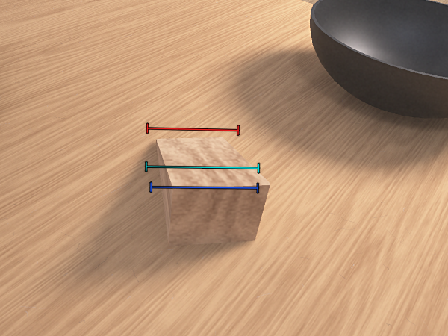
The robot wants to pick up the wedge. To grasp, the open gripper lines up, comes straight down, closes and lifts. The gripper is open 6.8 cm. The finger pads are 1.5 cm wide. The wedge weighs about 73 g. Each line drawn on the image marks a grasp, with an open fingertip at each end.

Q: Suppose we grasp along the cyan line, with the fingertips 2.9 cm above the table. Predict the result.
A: It's held firmly, and lifts cleanly.
